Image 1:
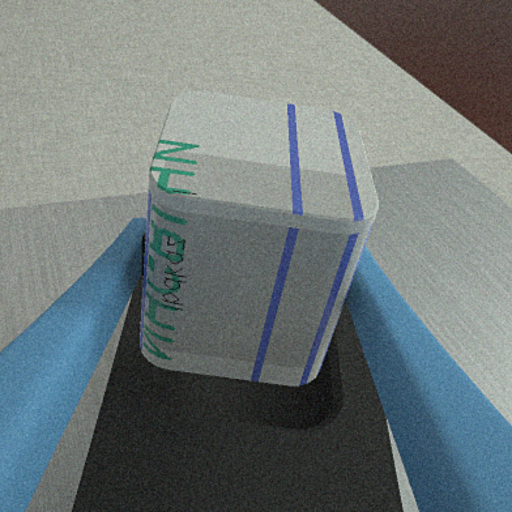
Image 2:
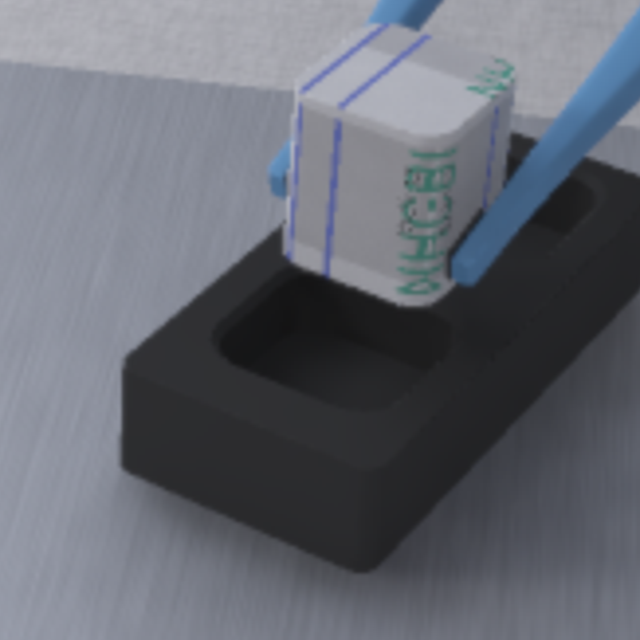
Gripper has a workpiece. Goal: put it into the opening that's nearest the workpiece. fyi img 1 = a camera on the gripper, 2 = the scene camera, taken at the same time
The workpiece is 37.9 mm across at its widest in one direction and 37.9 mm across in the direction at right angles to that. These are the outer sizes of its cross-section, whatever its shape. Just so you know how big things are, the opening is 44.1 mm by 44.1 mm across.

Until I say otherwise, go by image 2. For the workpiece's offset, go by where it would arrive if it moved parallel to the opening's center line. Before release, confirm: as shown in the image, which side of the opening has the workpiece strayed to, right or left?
Right

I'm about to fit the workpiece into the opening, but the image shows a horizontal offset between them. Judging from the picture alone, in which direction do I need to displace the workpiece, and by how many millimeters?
Left, 9.4 mm.

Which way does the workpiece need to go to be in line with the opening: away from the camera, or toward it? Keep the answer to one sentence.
It needs to go toward the camera.
